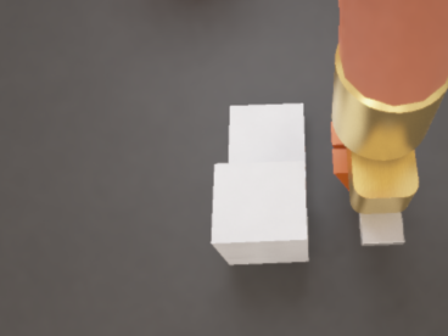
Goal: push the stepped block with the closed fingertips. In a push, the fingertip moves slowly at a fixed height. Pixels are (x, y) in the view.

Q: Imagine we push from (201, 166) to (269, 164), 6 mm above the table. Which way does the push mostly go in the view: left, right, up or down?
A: right

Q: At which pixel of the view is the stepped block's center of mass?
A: (265, 196)

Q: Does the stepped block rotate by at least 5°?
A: Yes.
